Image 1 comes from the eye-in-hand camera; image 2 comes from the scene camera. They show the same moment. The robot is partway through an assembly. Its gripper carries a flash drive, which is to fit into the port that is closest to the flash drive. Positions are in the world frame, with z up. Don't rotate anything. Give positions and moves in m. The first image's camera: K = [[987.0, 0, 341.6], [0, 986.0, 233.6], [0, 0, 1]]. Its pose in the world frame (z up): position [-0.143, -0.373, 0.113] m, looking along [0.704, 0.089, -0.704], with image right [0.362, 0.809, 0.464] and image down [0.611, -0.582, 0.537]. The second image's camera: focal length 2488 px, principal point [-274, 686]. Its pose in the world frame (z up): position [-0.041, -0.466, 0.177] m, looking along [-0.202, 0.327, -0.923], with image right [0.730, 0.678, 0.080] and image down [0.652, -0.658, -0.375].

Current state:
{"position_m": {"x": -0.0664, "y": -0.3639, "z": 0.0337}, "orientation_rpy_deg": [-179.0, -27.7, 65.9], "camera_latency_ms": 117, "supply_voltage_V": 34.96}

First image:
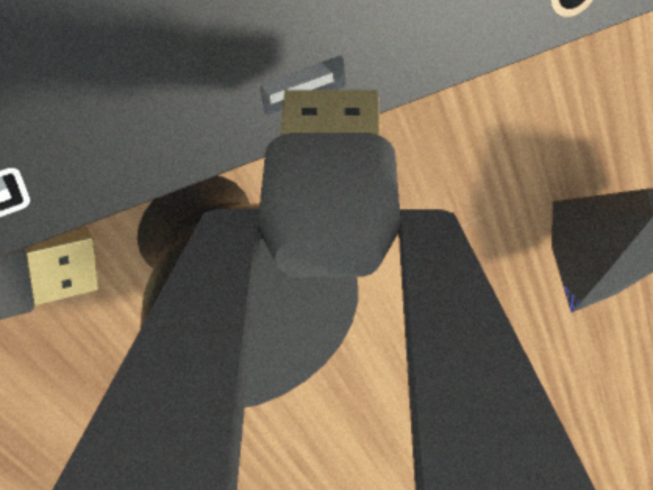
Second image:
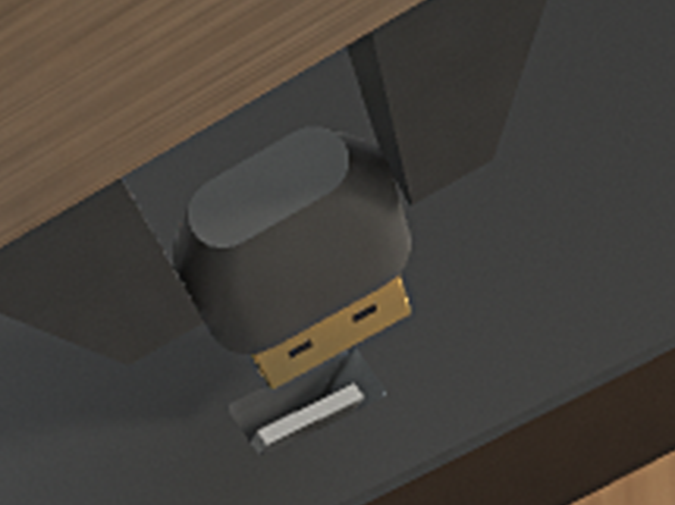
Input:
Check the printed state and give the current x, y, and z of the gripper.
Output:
{"x": -0.0664, "y": -0.3639, "z": 0.0337}
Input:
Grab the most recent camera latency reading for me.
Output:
117 ms
